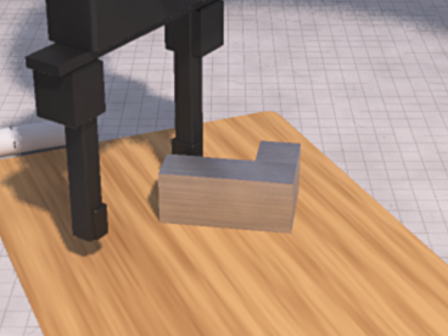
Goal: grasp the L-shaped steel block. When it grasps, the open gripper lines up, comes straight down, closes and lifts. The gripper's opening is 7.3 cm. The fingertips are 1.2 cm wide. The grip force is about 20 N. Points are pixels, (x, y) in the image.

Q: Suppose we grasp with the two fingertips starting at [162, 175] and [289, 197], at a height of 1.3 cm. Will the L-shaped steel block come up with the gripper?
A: No.
